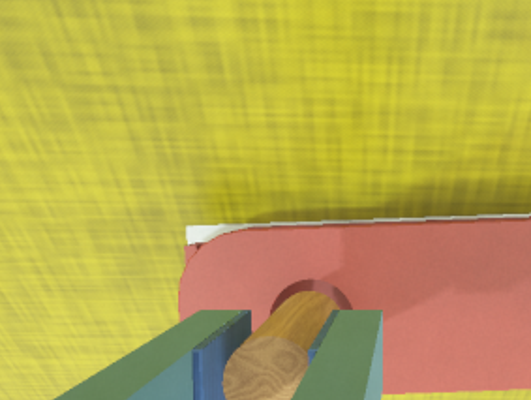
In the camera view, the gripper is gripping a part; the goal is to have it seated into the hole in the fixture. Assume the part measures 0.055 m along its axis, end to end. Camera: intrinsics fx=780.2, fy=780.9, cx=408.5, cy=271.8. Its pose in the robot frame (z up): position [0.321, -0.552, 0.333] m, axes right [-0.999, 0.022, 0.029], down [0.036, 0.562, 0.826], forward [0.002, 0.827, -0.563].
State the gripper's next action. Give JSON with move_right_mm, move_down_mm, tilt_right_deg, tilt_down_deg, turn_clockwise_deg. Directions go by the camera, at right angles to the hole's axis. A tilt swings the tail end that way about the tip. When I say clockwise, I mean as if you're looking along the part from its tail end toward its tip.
{"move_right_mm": 0.0, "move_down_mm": 0.0, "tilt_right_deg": 0, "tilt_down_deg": 0, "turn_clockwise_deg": 0}
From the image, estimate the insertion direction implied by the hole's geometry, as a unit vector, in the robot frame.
[0.00, 0.76, -0.65]
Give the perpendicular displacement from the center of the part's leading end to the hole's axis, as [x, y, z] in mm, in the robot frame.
[0.0, 0.0, 0.0]
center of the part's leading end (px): (309,324)
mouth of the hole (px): (311,321)
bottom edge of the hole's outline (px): (312,363)
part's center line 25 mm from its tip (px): (295,346)
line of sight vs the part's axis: 13°
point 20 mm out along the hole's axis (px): (300,337)
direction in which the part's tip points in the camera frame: [-0.01, -0.12, 0.99]
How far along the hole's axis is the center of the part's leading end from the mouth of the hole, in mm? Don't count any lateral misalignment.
Can't tell exactly from nearly end-on: probably 0 to 17 mm. A look from the side would help.
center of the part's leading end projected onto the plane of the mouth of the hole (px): (311,321)
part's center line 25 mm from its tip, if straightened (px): (294,346)
